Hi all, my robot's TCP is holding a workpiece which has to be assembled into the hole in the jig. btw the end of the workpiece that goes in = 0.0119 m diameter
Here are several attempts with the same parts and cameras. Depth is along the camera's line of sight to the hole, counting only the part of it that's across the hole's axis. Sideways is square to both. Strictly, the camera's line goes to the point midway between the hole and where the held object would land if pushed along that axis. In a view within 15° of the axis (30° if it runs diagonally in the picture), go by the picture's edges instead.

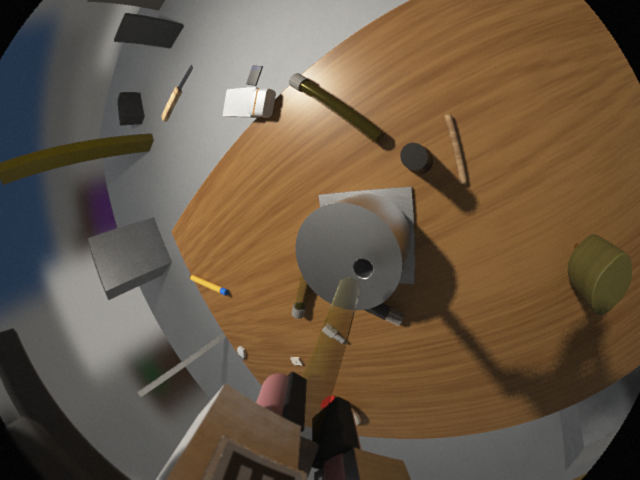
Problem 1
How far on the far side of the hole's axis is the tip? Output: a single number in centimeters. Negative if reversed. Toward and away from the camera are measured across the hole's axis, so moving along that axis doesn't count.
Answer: -0.05
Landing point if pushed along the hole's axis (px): (363, 268)
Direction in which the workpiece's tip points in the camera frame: [0.30, -0.40, 0.87]
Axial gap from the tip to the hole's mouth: 2.33 cm

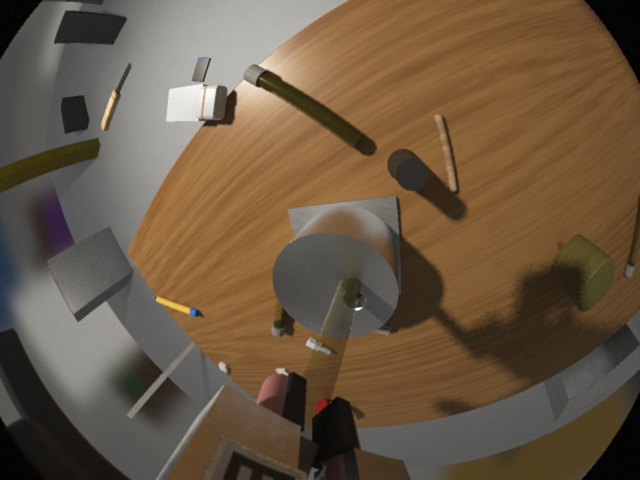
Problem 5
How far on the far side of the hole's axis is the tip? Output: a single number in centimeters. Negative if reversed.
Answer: -1.03
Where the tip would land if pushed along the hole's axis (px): (350, 284)
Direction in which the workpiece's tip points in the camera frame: [0.30, -0.40, 0.87]
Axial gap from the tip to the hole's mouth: 0.06 cm

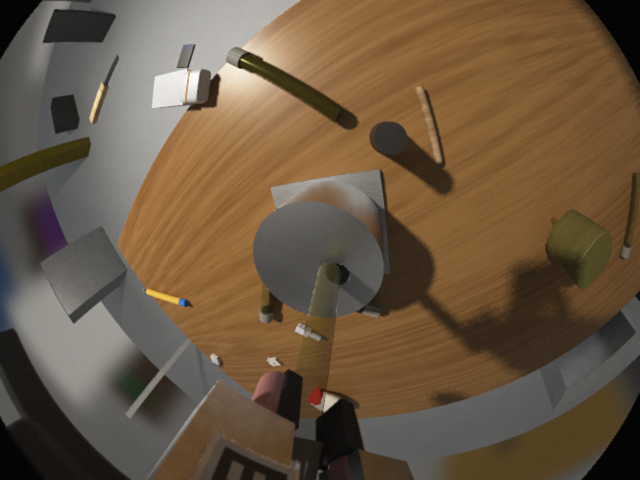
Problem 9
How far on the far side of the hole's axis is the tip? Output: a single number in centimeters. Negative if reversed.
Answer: -0.25
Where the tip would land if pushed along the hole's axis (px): (330, 268)
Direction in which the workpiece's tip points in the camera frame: [0.16, -0.51, 0.85]
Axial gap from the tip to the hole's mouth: 0.21 cm

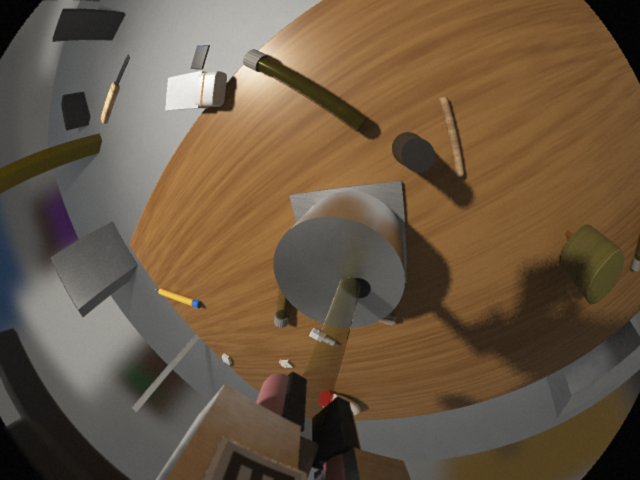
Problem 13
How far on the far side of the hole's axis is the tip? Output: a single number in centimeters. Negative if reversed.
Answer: -0.08
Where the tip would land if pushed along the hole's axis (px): (350, 284)
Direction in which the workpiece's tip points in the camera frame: [0.30, -0.40, 0.87]
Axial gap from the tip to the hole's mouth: 0.04 cm

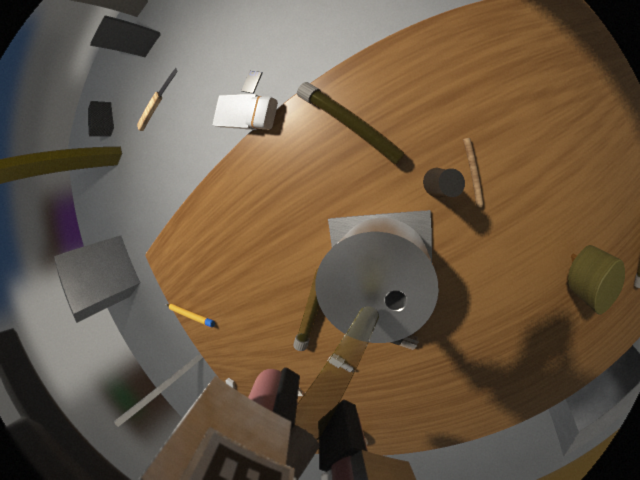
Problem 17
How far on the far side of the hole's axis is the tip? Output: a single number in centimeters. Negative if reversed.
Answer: +0.60
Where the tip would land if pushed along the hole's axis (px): (371, 306)
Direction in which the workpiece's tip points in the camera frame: [0.44, -0.16, 0.88]
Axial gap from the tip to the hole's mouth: 0.98 cm

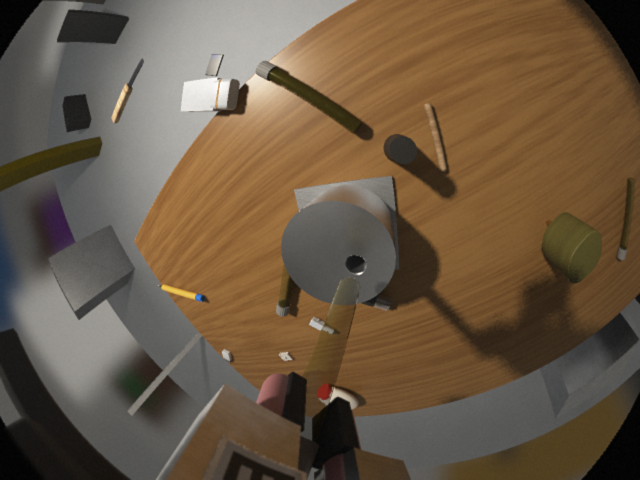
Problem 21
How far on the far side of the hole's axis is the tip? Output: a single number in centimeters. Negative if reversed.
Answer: 0.00
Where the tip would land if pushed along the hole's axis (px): (355, 264)
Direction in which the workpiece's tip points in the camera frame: [0.30, -0.40, 0.87]
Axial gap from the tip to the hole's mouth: 2.24 cm

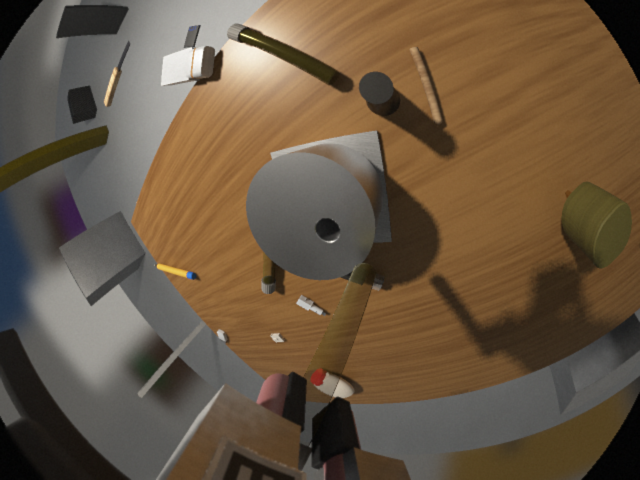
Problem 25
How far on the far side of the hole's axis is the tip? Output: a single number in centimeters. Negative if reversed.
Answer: +0.84
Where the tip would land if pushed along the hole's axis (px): (367, 263)
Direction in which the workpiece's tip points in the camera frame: [0.40, -0.53, 0.75]
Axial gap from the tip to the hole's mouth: 0.75 cm

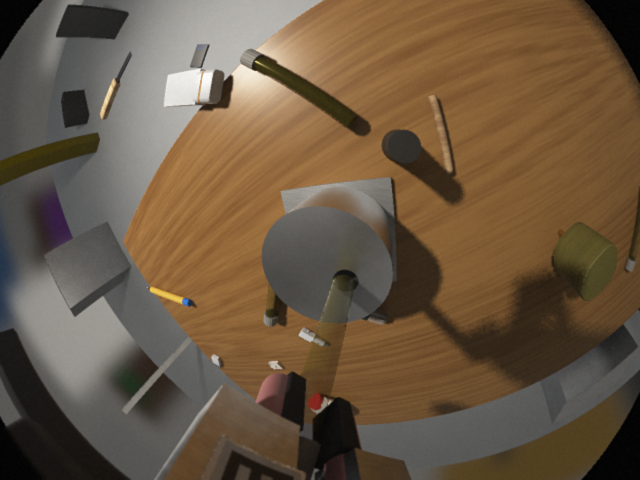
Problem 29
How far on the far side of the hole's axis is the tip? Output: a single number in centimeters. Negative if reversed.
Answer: +0.14
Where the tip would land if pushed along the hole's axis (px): (344, 282)
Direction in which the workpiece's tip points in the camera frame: [0.26, -0.41, 0.87]
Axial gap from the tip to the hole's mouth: 0.04 cm
